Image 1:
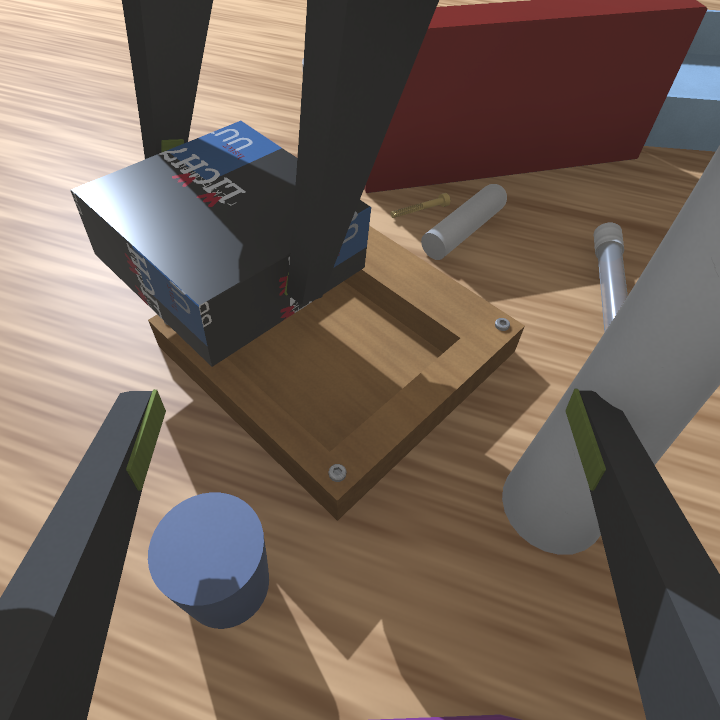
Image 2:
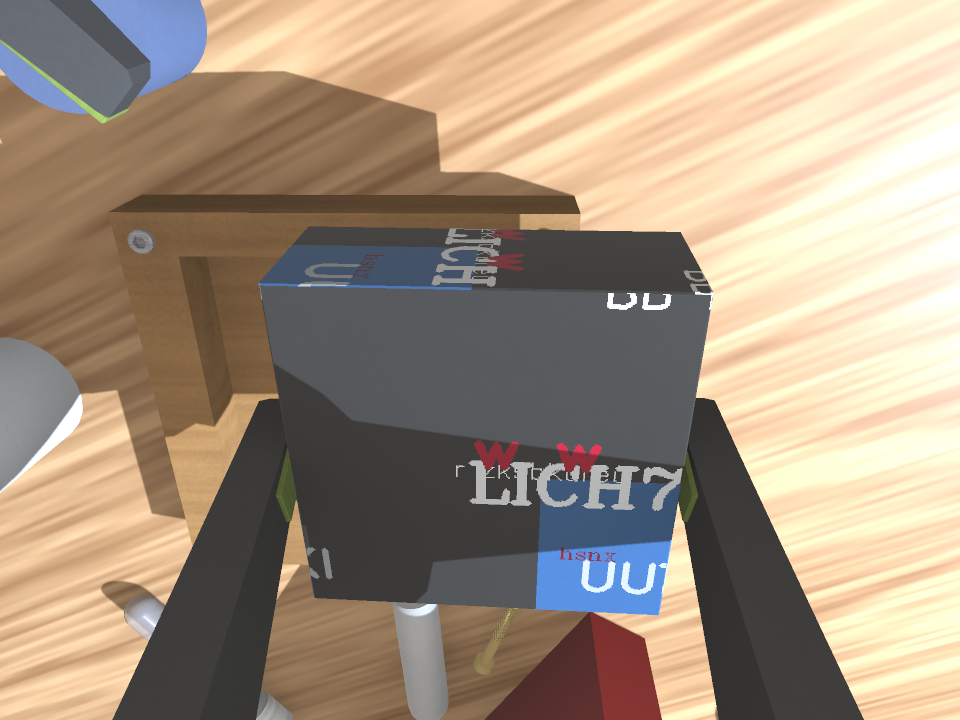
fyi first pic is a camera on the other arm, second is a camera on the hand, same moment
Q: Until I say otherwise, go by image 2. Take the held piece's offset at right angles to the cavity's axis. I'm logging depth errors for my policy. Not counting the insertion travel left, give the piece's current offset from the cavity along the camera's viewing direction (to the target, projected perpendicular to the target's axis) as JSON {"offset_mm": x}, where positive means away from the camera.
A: {"offset_mm": -20}

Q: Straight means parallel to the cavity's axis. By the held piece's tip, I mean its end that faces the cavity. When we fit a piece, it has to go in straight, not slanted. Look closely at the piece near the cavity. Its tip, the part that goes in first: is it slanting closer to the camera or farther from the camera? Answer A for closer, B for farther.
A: A

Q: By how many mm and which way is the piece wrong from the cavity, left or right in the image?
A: 27 mm right

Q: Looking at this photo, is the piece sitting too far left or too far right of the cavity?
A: It's sitting too far right.

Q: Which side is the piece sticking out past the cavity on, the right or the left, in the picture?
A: right
